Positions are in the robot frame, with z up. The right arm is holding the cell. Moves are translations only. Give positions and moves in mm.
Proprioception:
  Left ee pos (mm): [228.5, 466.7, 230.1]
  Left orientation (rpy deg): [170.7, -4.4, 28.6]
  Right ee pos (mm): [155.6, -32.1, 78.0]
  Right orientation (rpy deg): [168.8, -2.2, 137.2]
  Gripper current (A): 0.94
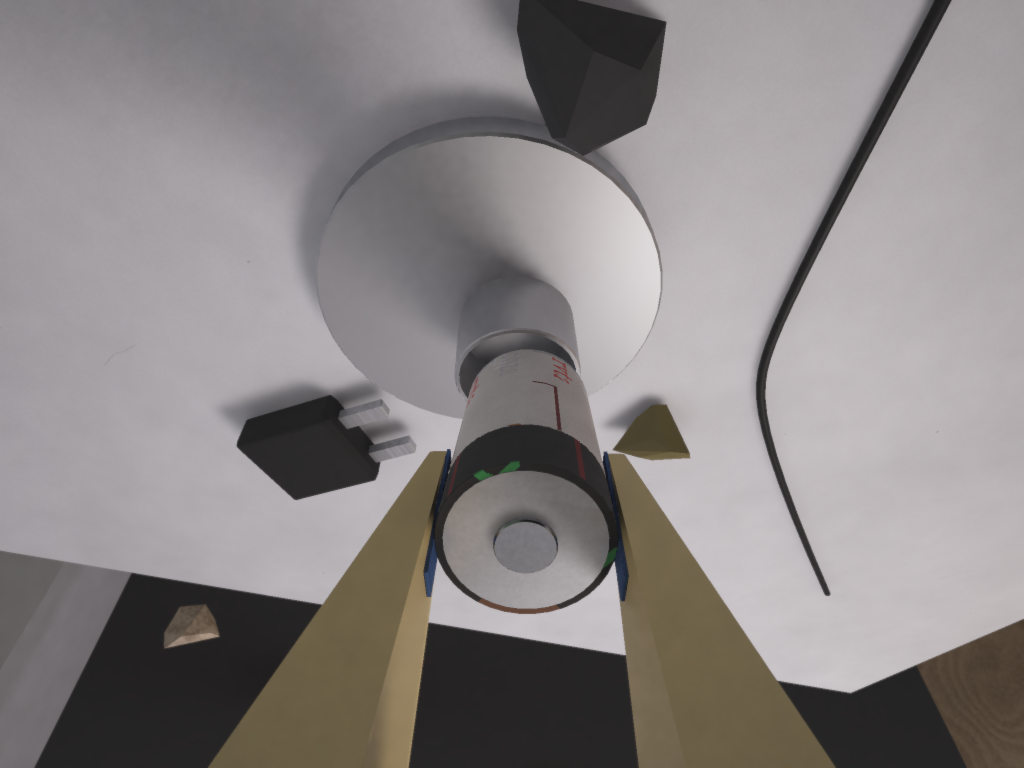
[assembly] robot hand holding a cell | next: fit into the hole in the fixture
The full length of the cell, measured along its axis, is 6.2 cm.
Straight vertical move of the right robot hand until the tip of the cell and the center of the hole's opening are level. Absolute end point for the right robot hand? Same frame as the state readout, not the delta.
[155.6, -32.1, 69.1]
